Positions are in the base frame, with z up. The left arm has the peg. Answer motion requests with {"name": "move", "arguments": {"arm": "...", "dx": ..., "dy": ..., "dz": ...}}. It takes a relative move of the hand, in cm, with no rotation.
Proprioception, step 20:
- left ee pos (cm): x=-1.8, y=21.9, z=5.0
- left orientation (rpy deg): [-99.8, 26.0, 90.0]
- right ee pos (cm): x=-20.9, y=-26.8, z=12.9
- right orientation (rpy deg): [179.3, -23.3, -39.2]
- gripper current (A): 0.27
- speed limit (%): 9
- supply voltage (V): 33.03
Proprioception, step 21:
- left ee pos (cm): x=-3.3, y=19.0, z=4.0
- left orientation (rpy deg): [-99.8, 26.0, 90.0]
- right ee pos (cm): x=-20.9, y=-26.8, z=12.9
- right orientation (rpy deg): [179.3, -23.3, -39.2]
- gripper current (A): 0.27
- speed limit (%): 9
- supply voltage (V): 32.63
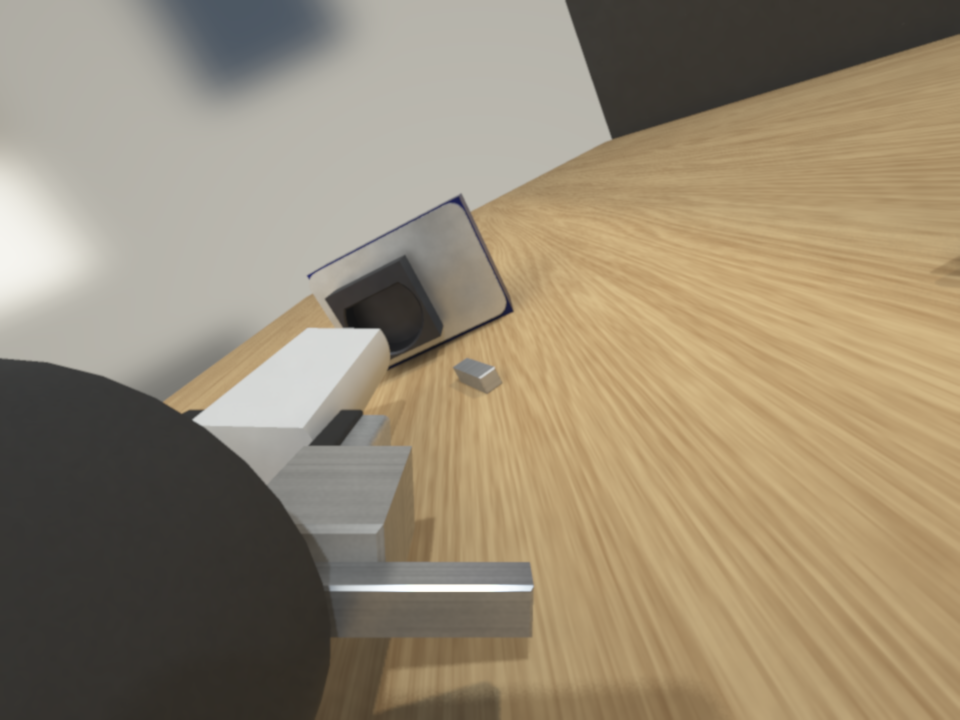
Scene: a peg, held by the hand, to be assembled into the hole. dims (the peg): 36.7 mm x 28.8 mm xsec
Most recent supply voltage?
32.63 V
